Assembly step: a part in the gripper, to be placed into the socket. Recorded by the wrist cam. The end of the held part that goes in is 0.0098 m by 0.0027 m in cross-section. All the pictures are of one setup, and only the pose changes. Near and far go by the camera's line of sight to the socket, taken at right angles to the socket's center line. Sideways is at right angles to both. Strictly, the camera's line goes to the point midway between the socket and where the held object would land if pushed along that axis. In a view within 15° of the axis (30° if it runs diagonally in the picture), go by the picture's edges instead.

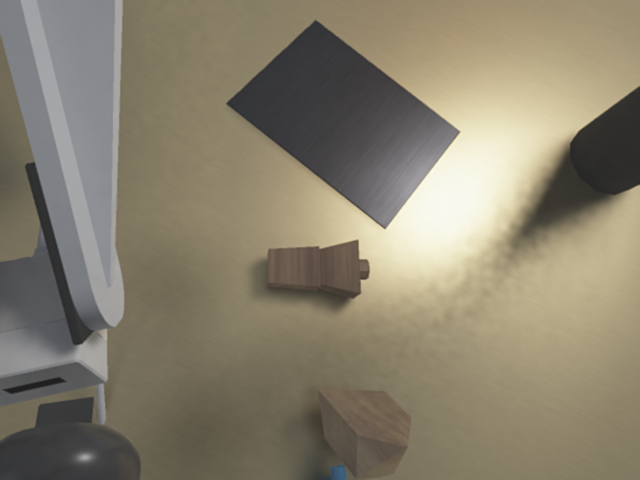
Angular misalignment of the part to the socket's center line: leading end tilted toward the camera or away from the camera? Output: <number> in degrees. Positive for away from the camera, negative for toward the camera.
6
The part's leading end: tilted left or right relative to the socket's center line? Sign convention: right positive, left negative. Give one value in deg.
5
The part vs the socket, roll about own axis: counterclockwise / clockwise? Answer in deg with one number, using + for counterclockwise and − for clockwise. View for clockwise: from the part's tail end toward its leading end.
-8
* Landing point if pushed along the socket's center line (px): (69, 377)

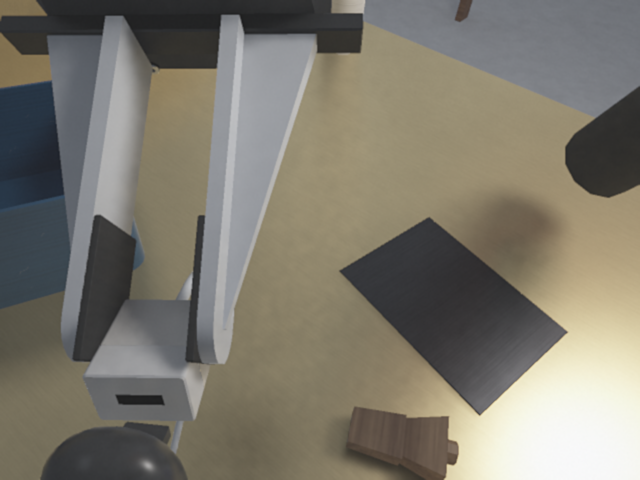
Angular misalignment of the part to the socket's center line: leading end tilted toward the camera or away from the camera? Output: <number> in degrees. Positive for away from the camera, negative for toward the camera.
1
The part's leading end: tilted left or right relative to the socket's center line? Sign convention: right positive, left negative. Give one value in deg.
7
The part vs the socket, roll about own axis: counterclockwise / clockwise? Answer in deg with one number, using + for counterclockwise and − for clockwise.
0
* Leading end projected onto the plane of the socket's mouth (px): (159, 400)

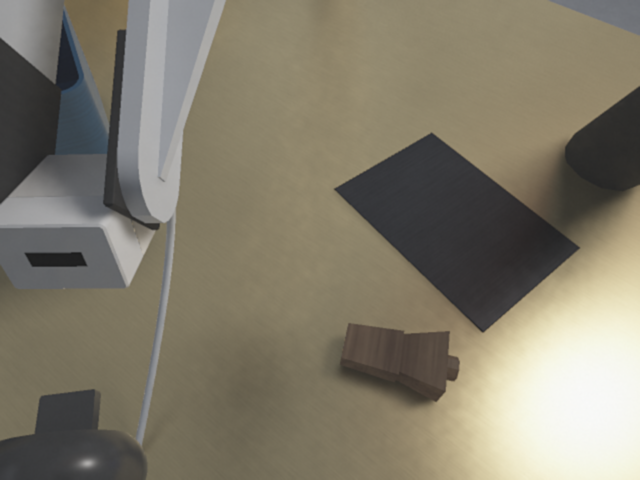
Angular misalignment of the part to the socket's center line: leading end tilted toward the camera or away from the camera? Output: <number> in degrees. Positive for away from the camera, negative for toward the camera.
-14
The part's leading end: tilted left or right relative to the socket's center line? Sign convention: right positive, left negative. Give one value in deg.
-20
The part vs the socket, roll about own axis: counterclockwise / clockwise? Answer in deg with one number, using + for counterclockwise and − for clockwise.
-1
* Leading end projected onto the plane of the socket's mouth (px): (103, 327)

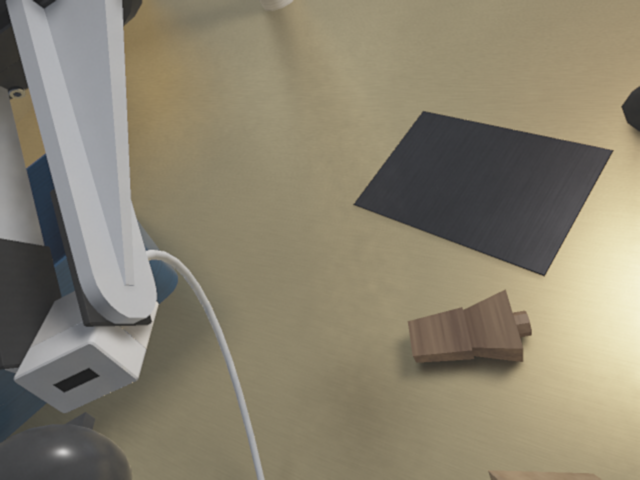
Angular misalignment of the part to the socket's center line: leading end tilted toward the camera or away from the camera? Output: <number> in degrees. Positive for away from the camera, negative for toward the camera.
5
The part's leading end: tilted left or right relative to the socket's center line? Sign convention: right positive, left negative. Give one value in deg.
-3
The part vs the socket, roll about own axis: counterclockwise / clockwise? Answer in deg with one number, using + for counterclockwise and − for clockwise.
2
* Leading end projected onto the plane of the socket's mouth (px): (88, 383)
